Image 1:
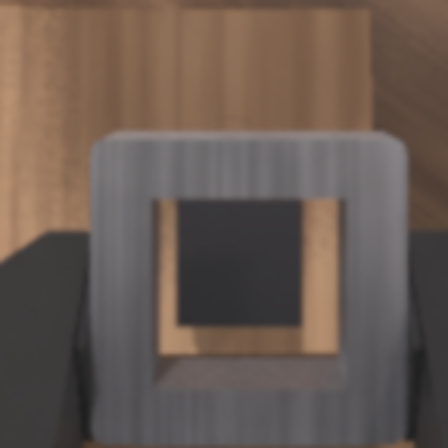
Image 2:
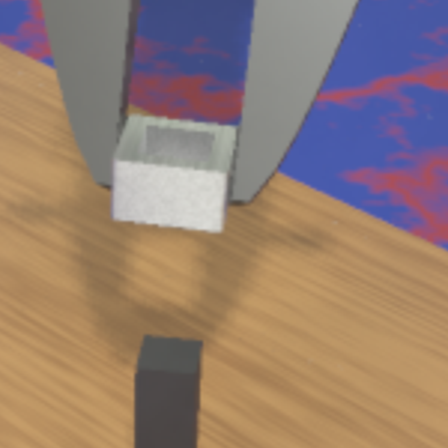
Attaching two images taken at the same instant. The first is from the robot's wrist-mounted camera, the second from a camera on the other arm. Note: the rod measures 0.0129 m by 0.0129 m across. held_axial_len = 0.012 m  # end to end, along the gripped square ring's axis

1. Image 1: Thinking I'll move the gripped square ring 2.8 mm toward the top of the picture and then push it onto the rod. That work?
No. That move goes the wrong way. Swing the gripped square ring's rear end 2.5° toward the top of the picture, pivoting on its leading end. Move the gripped square ring 2.8 mm toward the bottom of the picture. Then slide it straight on.
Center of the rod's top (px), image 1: [239, 264]
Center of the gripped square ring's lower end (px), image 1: [248, 271]
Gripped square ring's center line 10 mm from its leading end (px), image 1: [248, 291]
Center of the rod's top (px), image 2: [169, 354]
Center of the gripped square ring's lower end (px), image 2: [173, 202]
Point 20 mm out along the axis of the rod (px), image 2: [171, 272]
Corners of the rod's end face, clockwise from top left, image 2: [144, 334], [202, 340], [195, 374], [135, 368]
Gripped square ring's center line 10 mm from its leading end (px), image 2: [176, 153]
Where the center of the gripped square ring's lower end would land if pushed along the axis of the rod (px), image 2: [168, 361]
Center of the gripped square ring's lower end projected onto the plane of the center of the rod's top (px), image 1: [237, 237]
